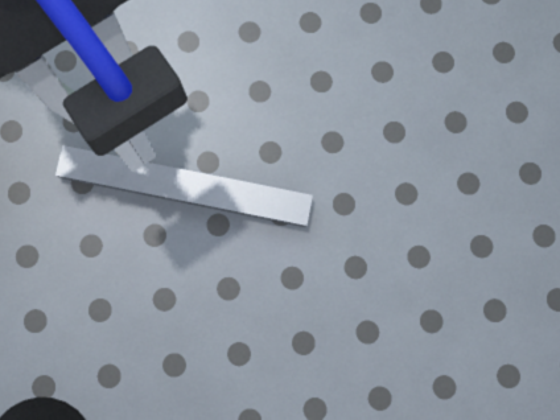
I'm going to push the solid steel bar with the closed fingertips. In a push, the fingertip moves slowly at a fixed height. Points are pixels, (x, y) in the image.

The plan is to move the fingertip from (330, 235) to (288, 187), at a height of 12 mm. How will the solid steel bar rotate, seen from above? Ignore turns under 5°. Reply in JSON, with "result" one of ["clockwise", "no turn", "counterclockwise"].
{"result": "counterclockwise"}
